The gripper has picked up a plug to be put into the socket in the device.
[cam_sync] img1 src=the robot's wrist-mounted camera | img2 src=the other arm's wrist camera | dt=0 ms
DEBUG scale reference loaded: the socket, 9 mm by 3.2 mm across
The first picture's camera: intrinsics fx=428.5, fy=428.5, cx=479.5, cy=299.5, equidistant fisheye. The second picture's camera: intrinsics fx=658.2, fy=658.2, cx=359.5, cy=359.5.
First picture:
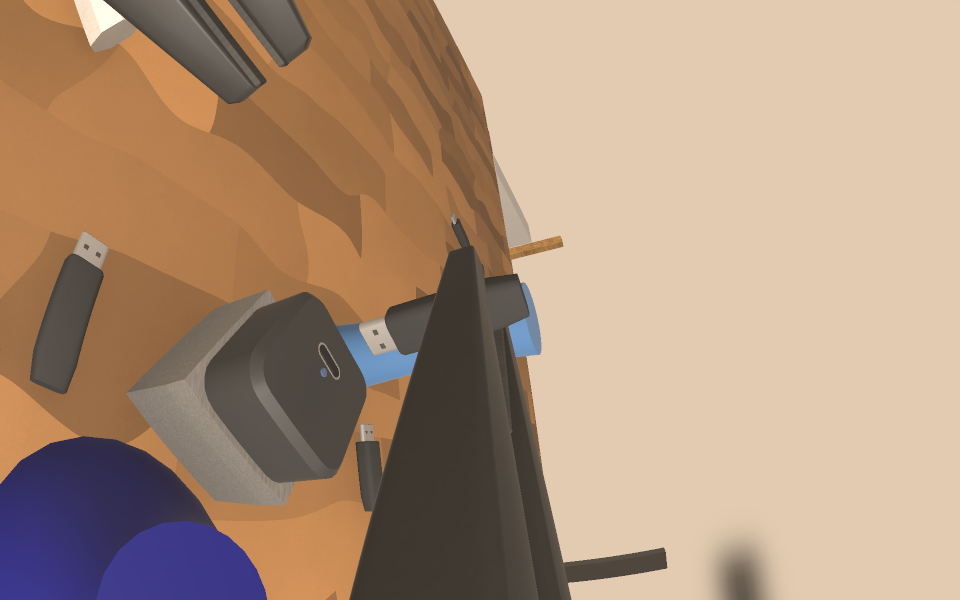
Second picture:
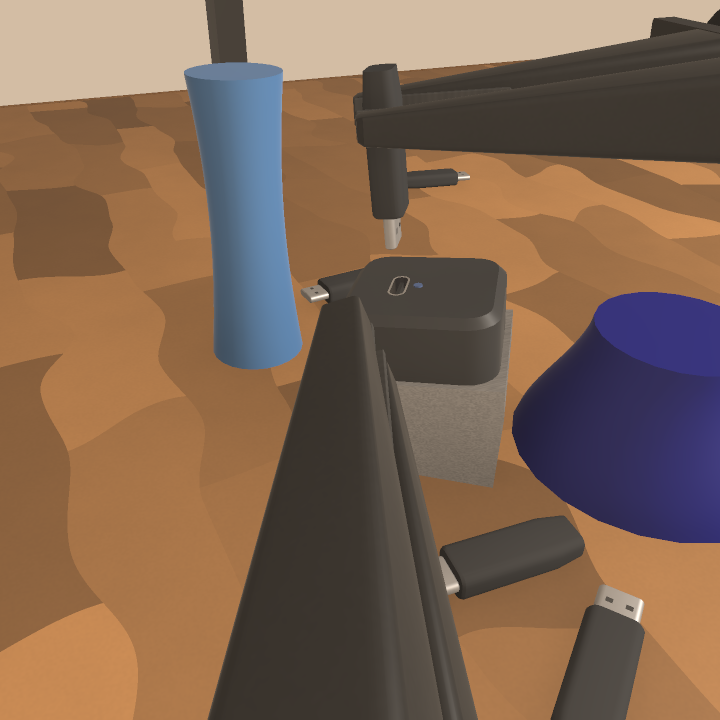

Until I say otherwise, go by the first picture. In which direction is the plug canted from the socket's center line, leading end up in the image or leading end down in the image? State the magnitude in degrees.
1° down
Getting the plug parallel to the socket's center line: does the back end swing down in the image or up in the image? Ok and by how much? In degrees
1° down
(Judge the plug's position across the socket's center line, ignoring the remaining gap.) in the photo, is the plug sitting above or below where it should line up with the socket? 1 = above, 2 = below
1
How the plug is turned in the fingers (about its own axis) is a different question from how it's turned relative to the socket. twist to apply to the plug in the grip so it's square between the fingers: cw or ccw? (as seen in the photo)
ccw
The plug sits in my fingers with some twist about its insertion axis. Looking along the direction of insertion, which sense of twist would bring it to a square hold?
Counterclockwise
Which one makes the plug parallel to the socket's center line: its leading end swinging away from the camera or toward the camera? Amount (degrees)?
1° away
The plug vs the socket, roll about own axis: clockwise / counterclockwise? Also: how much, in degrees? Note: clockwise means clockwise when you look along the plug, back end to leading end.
1° counterclockwise
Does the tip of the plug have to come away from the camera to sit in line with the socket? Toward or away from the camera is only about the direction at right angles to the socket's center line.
Yes
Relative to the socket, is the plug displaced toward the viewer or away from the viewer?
Toward the viewer
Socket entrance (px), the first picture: [329, 361]
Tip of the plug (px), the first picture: [367, 339]
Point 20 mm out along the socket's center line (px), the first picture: [406, 341]
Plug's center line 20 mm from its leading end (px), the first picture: [452, 315]
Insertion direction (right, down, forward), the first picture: [-0.95, 0.27, 0.18]
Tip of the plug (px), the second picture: [393, 242]
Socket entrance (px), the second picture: [399, 285]
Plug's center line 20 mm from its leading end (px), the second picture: [386, 148]
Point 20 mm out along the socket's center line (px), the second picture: [394, 200]
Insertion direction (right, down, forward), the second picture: [0.08, 0.84, 0.53]
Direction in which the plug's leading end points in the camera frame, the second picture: [0.10, 0.85, 0.52]
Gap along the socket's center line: 11.6 mm
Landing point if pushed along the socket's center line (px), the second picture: [396, 290]
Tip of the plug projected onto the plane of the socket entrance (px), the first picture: [324, 351]
